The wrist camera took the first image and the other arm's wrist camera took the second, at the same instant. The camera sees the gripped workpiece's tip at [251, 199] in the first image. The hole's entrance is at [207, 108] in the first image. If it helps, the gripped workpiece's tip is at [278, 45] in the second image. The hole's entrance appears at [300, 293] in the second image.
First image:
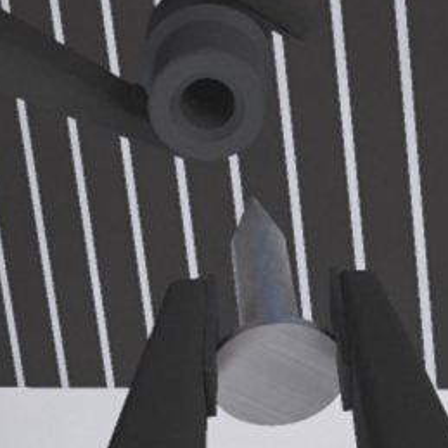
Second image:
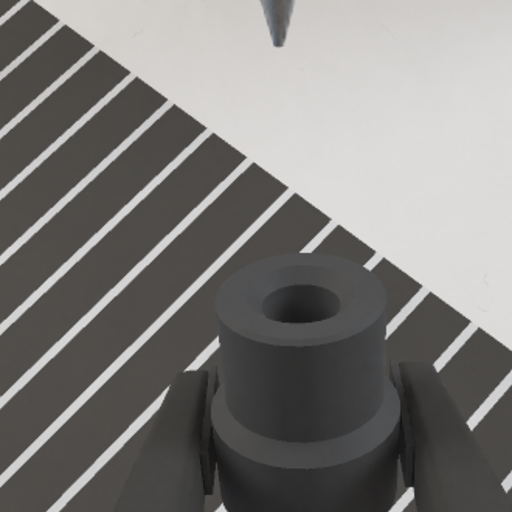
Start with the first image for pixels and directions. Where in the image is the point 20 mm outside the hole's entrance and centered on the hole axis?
[207, 186]

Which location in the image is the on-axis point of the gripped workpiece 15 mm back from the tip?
[263, 284]

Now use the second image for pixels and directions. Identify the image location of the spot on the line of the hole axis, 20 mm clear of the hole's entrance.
[290, 55]

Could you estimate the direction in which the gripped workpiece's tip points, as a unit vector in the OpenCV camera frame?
[0.01, 0.83, 0.55]

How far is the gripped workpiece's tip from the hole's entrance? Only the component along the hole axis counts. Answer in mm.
19.1 mm

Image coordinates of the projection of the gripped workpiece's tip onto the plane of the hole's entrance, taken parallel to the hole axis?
[289, 262]

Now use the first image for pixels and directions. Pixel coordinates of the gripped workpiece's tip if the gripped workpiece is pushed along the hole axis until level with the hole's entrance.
[246, 124]

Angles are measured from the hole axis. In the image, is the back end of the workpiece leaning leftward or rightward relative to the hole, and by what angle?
Rightward, 3°

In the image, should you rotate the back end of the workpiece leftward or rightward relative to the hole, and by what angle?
Leftward, 3°

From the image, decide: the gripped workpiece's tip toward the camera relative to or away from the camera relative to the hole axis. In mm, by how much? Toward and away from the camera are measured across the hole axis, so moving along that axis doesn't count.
Away, 2.3 mm

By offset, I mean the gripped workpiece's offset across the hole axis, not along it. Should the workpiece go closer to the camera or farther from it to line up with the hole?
Closer

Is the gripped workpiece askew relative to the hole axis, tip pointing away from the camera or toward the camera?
Toward

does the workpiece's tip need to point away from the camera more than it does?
yes

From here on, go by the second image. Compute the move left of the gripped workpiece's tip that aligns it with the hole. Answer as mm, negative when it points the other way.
-0.8
